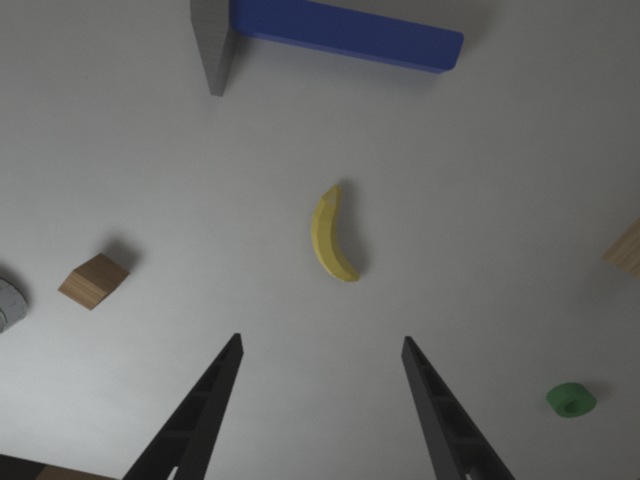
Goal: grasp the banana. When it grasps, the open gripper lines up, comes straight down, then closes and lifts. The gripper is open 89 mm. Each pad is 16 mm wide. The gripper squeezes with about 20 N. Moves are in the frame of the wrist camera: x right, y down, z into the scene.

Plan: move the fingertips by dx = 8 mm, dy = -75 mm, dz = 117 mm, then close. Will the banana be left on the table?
Yes

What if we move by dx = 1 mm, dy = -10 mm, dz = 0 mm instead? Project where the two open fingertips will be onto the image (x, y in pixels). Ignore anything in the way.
(243, 325) and (404, 328)

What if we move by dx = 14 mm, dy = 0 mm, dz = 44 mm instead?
(279, 319) and (402, 321)

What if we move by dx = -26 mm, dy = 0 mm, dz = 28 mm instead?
(215, 326) and (349, 328)

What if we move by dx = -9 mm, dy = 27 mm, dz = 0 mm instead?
(225, 391) and (385, 394)

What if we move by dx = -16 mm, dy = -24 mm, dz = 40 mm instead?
(236, 287) and (362, 289)

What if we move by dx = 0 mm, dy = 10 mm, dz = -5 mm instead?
(239, 365) and (405, 369)

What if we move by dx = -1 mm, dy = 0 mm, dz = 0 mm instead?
(239, 343) and (400, 346)

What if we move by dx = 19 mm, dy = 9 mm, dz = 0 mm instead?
(277, 359) and (438, 362)
